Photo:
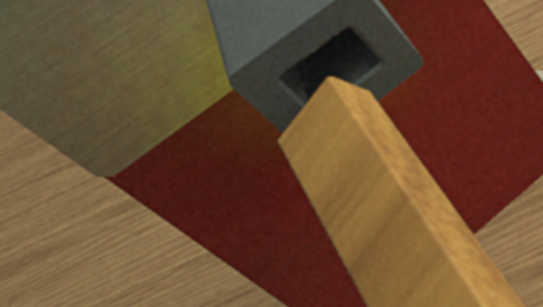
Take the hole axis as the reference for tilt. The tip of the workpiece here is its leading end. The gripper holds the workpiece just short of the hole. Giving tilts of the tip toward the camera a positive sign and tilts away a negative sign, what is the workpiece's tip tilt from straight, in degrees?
+10°
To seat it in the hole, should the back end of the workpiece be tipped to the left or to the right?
left
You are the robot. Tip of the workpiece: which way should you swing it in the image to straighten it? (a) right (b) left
a
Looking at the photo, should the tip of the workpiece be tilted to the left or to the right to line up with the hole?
To the right.
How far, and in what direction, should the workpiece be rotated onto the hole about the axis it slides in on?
18 degrees clockwise
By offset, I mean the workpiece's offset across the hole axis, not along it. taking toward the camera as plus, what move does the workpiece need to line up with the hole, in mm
+5.2 mm
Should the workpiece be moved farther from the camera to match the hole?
No
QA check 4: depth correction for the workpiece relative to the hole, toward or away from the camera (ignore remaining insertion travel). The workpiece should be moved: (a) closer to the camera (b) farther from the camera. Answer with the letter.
a
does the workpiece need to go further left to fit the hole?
no
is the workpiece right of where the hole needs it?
no
